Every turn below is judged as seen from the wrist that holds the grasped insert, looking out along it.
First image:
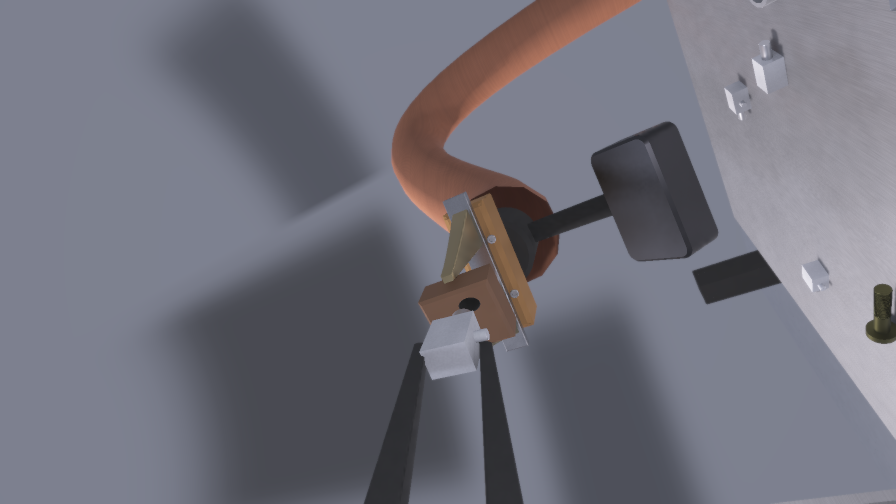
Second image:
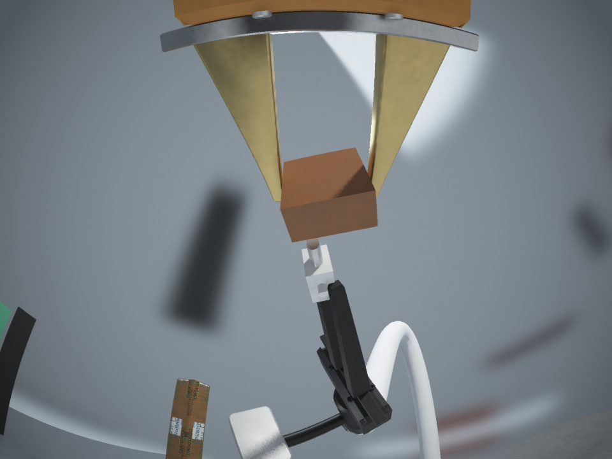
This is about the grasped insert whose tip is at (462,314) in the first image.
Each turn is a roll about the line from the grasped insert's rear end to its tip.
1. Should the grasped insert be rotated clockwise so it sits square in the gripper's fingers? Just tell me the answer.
yes
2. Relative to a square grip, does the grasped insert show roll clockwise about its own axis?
no
